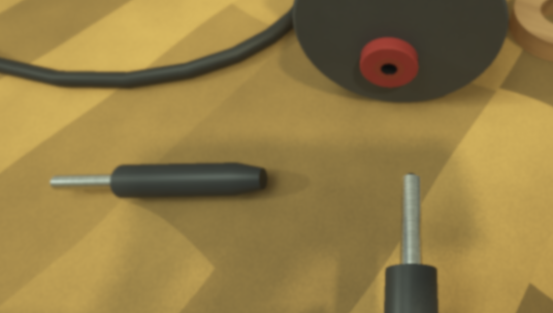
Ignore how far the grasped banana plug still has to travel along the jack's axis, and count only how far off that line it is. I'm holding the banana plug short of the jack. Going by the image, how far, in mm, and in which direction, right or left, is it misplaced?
6 mm, right
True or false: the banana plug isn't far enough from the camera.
True
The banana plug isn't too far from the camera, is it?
No, it isn't.
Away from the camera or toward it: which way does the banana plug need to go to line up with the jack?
away
